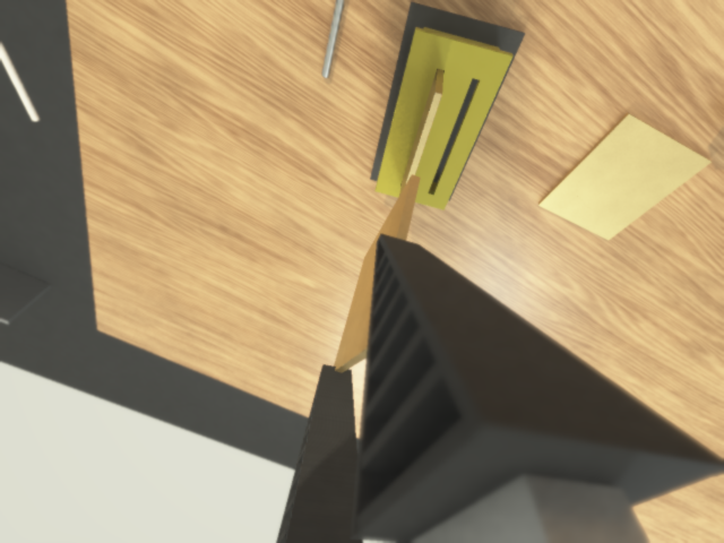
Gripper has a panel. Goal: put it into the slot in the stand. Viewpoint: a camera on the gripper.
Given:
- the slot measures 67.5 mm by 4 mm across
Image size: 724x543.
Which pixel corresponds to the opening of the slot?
x=450, y=144
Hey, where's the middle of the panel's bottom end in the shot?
x=386, y=225
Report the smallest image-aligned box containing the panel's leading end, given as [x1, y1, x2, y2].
[364, 173, 420, 259]
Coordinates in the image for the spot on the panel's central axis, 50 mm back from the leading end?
x=357, y=337
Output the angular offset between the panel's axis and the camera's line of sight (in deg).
56°
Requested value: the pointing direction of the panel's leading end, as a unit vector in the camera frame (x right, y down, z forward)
[0.24, -0.87, 0.43]
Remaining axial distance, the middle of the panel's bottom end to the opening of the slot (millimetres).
76 mm
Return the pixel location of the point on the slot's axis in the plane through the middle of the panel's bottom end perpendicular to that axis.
x=450, y=222
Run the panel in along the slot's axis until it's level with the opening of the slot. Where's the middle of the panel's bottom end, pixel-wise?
x=404, y=148
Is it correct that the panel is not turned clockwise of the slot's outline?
No
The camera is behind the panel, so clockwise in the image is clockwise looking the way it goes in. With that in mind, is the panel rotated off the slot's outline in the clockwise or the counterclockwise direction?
It's rotated off in the clockwise direction.
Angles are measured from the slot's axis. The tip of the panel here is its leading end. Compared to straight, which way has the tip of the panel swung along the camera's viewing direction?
Toward the camera
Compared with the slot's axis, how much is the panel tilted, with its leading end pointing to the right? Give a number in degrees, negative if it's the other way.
4
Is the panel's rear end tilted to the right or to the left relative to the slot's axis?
Left
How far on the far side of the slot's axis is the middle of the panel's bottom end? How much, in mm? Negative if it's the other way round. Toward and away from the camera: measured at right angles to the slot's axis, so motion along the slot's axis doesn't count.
4
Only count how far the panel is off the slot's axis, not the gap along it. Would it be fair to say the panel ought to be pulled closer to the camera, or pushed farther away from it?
pulled
